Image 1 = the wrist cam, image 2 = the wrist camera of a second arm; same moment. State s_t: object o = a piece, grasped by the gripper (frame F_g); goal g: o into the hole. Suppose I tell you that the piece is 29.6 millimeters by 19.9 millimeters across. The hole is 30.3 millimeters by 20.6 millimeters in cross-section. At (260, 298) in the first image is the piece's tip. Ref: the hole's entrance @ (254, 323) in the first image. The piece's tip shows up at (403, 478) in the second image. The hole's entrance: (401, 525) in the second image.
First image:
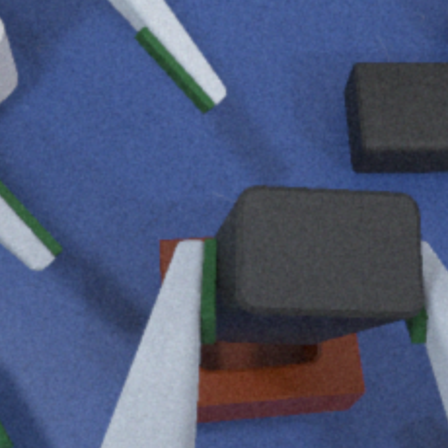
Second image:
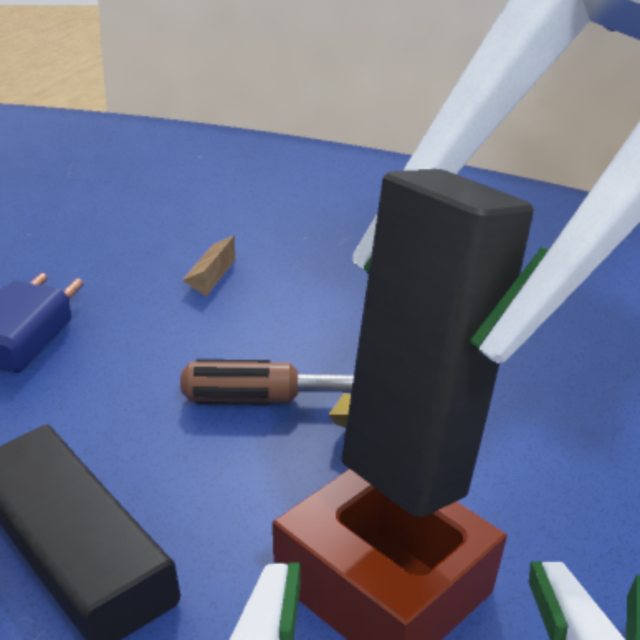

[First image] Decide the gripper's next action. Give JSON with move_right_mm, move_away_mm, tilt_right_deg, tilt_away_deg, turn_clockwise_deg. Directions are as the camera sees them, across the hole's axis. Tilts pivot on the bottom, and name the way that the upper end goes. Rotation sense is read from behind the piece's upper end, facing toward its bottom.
{"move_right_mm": 0.4, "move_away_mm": -1.1, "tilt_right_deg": -6, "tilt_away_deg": 8, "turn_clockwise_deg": -5}
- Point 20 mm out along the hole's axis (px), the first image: (261, 301)
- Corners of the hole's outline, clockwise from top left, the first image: (190, 287), (309, 278), (320, 361), (196, 371)
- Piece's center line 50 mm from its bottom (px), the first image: (301, 270)
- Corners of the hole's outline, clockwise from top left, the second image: (333, 514), (384, 477), (469, 534), (419, 577)
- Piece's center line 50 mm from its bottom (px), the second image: (439, 293)
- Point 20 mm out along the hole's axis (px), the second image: (407, 470)
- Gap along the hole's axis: 17.8 mm
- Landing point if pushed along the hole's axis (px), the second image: (398, 527)
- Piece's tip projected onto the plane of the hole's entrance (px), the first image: (253, 318)
